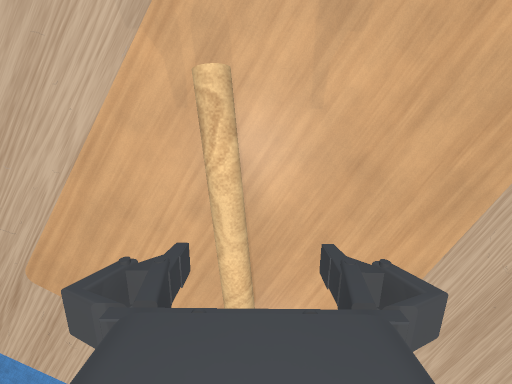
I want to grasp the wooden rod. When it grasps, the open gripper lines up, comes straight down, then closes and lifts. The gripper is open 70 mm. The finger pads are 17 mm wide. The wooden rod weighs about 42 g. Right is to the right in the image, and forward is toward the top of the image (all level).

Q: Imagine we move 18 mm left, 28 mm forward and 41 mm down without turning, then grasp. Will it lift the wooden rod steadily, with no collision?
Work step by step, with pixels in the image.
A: Open fingertips: [177, 189] and [280, 190]
Their height above the table: 5 mm
Way in: clear.
The fingers overlap it by 17 mm from their tips.
Width at the pads: 23 mm
Once gripped, the pads press on it head-on.
Weight: about 42 g
Center of mass: [228, 214], 16 mm horizontally from the middle of where it's gripped
The pads can hold that.
Answer: Yes.
